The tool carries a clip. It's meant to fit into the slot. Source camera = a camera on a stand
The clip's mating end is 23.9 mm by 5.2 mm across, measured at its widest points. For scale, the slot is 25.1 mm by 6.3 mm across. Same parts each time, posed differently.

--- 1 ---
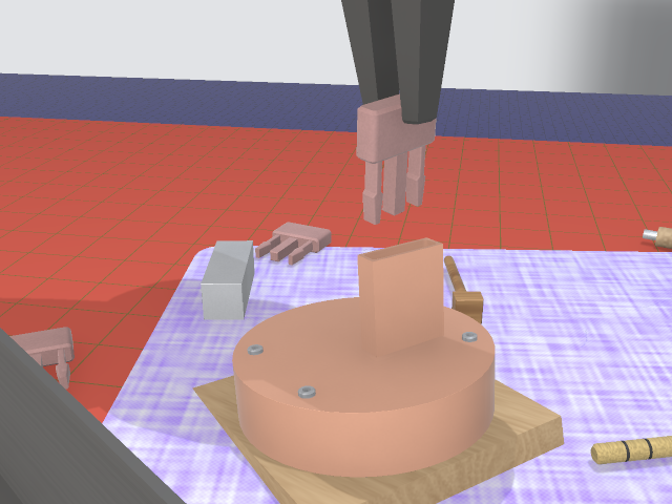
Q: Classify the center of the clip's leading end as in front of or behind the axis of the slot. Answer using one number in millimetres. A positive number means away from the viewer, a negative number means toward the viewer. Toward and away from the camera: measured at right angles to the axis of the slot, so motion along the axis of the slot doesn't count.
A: -1
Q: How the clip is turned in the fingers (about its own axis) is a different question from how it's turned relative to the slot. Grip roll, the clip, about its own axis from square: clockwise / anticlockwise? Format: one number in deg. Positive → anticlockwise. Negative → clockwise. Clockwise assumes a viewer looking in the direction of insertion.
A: -1
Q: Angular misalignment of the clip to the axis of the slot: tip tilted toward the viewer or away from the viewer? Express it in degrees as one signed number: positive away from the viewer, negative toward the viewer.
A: 11
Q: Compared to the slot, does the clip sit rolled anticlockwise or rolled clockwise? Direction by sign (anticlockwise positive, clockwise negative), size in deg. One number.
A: 11
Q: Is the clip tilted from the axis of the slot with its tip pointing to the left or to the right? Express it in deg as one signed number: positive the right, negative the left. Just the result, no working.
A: -4
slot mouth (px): [400, 249]
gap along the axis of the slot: 13 mm

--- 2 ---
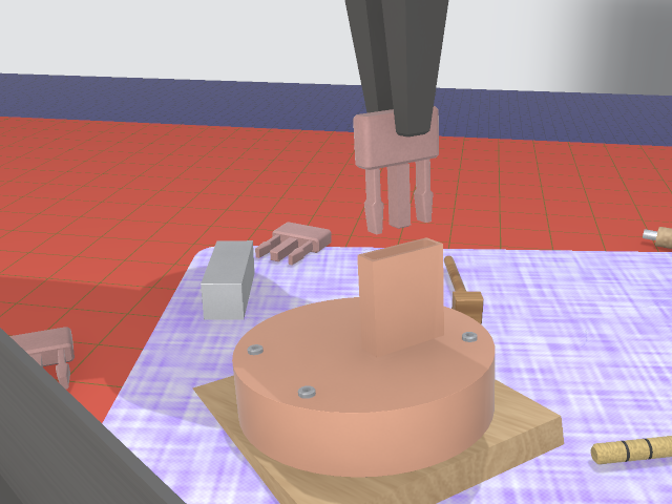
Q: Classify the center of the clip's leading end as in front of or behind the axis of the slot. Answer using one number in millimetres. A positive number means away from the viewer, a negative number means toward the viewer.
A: 0
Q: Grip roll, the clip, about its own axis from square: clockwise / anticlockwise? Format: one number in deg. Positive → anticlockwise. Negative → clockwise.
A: 0
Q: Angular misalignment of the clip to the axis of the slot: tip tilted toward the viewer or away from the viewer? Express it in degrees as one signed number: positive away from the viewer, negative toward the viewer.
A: 0
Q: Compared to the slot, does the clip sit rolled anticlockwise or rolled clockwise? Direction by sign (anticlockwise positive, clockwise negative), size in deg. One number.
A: 0
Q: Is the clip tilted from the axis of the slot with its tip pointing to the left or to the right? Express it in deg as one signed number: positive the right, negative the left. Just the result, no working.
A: 0
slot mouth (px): [400, 249]
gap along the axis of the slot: 8 mm

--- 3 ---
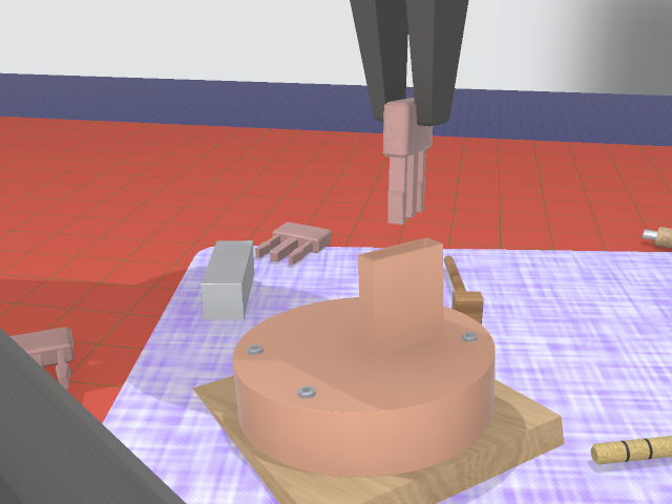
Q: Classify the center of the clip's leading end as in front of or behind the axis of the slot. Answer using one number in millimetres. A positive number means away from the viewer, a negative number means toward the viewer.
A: 1
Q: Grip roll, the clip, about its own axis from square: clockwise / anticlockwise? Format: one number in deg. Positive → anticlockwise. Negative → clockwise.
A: 26
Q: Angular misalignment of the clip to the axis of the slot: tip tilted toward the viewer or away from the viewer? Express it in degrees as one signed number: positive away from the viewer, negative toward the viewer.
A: -3
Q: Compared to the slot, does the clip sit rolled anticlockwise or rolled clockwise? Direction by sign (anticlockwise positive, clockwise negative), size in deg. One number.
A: 36
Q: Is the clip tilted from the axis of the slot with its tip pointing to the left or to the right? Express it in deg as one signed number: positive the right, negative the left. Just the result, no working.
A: -4
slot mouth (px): [400, 249]
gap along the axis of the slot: 10 mm

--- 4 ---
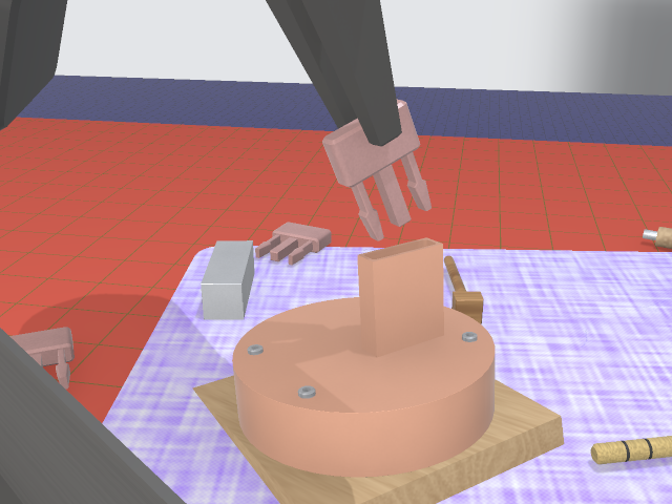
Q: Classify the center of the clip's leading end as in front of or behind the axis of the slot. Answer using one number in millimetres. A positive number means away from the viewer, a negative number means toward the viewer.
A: 0
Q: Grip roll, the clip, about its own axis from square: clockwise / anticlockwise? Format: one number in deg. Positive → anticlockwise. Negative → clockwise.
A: -4
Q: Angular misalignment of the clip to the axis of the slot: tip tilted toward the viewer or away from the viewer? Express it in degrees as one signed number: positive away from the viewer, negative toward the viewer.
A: 12
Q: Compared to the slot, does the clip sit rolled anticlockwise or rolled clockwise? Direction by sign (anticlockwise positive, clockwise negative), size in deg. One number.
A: -4
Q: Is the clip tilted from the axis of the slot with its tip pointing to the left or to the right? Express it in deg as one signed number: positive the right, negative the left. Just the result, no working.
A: 16
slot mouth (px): [400, 249]
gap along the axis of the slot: 9 mm

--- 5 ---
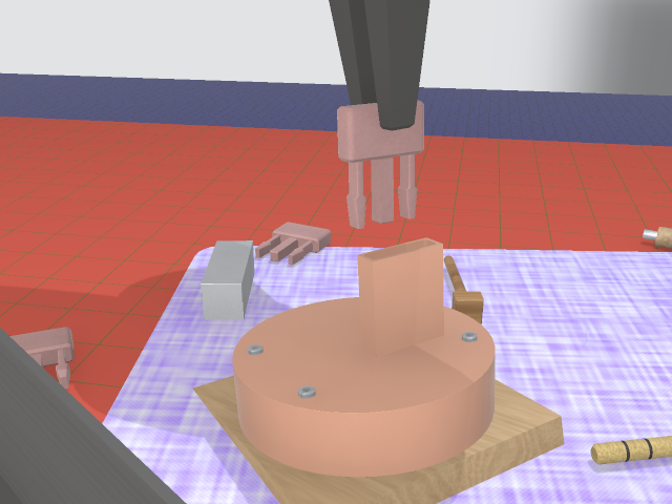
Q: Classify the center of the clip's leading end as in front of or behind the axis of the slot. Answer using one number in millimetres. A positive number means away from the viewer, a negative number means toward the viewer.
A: -3
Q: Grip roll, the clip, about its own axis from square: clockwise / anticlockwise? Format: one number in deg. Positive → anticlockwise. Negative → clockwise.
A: 0
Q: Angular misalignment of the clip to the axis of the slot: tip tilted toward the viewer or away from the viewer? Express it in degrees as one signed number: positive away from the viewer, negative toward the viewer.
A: -1
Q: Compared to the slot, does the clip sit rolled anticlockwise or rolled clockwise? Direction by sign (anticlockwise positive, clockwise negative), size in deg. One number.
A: 0
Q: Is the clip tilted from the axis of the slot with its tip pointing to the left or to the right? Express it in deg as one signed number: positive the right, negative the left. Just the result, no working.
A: -1
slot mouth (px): [400, 249]
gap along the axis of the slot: 10 mm

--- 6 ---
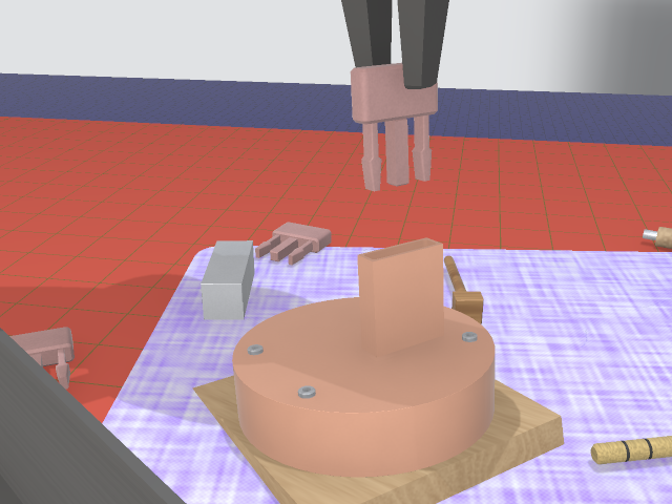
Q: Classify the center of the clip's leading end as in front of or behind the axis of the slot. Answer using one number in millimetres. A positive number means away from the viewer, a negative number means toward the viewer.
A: 0
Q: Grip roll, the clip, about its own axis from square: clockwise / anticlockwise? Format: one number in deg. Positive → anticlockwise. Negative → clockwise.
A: -19
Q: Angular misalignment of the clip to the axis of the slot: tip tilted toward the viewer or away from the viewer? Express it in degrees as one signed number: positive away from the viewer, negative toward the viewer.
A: 0
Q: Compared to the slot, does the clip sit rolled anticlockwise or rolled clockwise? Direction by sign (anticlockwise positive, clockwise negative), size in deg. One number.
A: 0
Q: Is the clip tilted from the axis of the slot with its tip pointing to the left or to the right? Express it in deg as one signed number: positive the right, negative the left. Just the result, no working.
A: 0
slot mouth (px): [400, 249]
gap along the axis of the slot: 21 mm

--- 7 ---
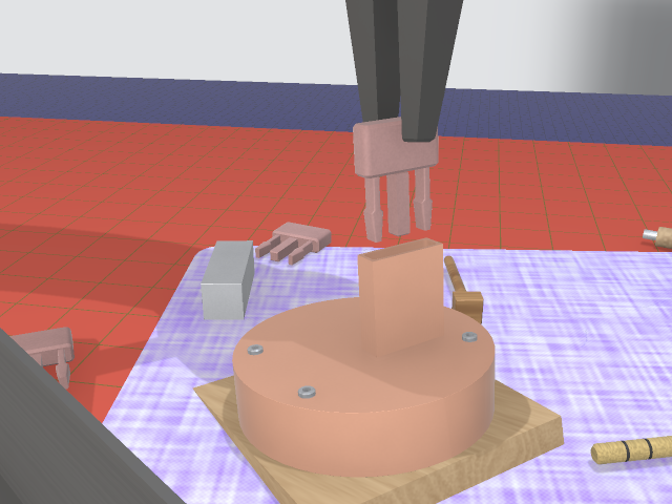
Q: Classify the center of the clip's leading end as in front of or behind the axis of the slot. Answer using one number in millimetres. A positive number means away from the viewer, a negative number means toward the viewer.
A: 0
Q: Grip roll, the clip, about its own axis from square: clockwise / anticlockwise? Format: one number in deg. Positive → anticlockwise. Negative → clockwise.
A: -12
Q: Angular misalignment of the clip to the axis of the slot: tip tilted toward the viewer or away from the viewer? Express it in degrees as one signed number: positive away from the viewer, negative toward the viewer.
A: 0
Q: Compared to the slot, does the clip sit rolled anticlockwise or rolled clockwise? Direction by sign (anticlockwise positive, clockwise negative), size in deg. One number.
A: 0
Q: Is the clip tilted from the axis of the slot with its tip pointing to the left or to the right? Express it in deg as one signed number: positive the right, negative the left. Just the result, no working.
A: 0
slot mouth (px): [400, 249]
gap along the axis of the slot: 5 mm

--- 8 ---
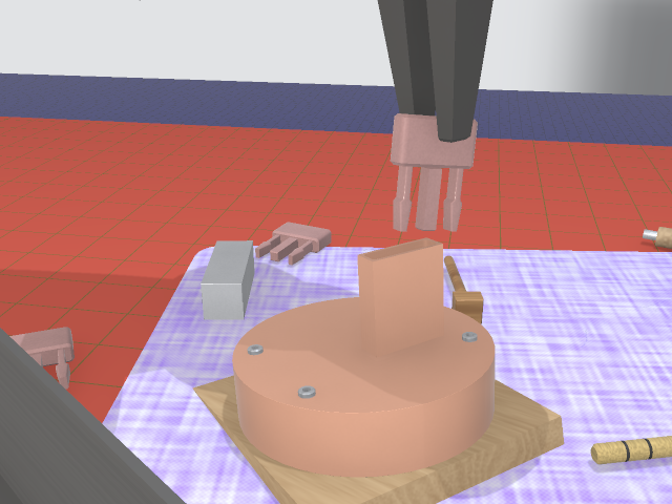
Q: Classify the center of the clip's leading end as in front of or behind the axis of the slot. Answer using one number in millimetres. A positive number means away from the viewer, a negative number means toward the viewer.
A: 6
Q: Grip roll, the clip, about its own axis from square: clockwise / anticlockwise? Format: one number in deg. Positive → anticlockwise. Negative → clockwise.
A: -13
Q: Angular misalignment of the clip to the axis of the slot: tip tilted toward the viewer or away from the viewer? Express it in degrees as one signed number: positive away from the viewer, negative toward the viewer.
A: -8
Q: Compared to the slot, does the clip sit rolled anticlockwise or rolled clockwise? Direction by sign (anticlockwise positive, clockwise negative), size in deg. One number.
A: -6
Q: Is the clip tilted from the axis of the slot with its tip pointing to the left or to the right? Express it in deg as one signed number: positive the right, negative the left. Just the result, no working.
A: -7
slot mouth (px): [400, 249]
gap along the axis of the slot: 4 mm
